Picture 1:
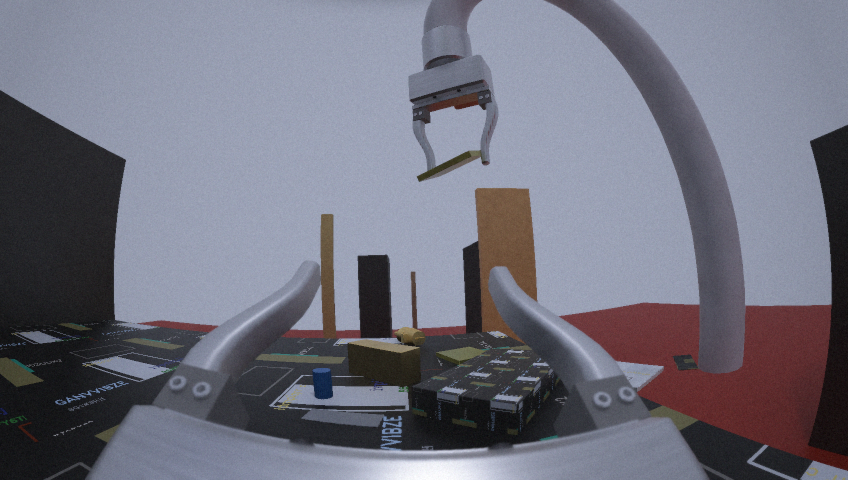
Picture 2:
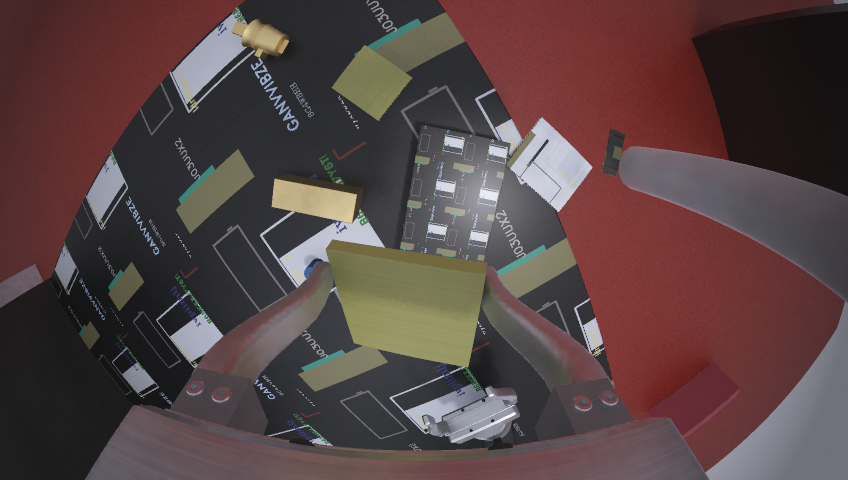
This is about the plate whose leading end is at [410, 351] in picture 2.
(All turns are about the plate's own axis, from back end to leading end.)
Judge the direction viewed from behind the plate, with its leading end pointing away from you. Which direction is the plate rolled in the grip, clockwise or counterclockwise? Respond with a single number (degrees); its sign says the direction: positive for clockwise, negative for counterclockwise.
15
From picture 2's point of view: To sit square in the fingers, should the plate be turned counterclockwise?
Yes
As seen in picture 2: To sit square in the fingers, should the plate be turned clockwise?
No
